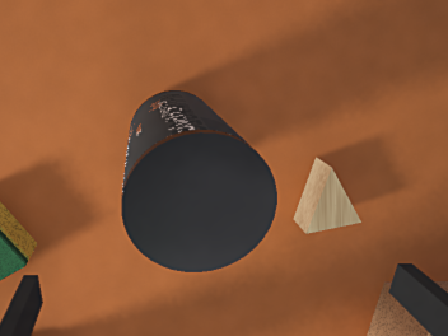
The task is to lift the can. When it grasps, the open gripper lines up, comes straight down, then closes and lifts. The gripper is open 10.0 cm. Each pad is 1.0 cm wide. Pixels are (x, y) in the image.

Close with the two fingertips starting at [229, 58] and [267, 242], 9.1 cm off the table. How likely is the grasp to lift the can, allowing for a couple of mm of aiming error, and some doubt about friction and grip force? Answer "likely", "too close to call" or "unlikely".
unlikely
